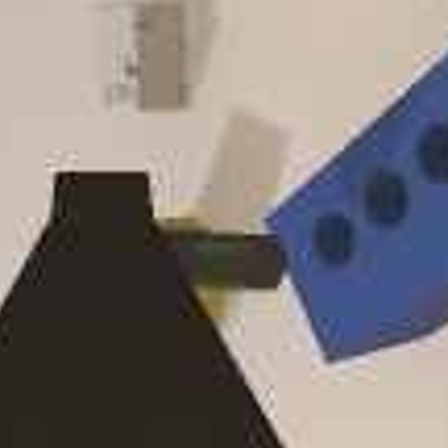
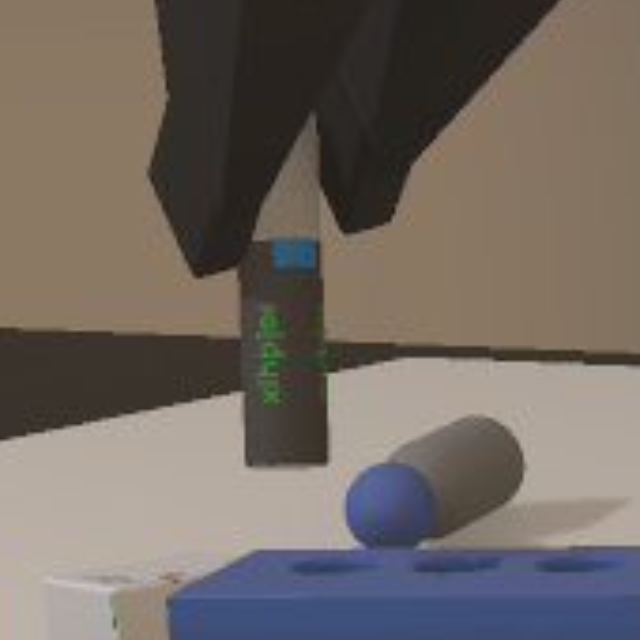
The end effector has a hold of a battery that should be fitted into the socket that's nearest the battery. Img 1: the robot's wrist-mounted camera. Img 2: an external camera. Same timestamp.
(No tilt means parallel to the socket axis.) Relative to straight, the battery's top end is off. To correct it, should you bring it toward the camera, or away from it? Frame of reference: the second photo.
toward
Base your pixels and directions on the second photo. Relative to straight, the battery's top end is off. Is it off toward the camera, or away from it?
away
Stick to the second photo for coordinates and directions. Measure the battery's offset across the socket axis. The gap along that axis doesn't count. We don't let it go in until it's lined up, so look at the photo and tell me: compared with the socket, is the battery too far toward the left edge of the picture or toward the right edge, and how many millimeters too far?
Toward the left edge, 5.3 mm
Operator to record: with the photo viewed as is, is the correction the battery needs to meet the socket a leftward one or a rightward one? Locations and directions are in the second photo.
Rightward
